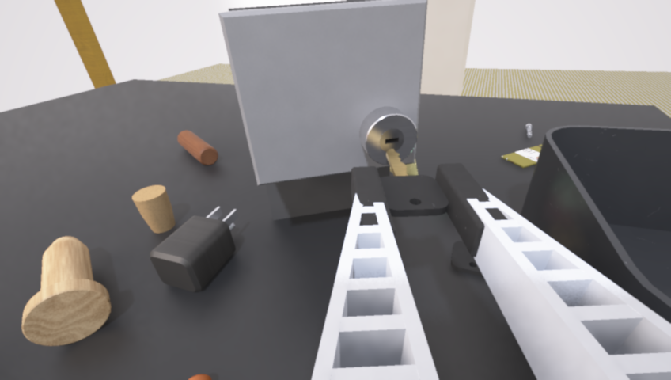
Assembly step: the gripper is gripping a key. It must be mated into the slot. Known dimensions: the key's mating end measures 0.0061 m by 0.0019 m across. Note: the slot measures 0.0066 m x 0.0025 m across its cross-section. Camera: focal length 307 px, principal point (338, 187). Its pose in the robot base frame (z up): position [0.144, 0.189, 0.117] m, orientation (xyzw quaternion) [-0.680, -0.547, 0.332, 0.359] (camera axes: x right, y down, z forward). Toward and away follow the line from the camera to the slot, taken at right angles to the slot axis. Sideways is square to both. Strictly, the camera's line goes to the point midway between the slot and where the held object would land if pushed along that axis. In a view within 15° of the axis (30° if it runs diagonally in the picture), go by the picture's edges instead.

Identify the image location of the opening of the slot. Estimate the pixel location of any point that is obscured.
(391, 140)
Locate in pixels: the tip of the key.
(391, 150)
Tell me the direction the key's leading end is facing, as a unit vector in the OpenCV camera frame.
[-0.03, -0.53, 0.85]
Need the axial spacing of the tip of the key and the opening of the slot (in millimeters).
1.5
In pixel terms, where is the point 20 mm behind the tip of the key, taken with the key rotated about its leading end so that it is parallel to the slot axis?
(407, 170)
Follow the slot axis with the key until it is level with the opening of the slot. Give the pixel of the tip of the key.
(390, 149)
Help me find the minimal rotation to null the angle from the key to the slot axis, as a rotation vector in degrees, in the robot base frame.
[0, 0, 9]
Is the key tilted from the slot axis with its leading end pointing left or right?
Right
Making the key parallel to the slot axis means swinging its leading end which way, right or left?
Left
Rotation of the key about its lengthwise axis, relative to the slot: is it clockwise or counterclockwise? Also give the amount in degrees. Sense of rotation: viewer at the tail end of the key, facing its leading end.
2° clockwise
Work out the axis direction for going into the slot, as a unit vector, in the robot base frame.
[-1.00, 0.00, 0.00]
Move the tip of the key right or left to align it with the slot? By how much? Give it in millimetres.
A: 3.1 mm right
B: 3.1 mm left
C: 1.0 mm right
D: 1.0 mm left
A
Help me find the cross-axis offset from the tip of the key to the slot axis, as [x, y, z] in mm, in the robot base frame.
[0.0, 0.5, 4.5]
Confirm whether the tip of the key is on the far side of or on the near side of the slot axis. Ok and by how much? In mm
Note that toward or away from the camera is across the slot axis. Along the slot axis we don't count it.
3.3 mm to the far side
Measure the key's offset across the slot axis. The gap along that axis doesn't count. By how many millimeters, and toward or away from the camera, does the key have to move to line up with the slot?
3.3 mm toward the camera.
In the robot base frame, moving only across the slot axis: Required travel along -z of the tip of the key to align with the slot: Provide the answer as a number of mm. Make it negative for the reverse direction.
-4.5
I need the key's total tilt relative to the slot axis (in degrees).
9
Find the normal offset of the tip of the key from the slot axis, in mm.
4.5
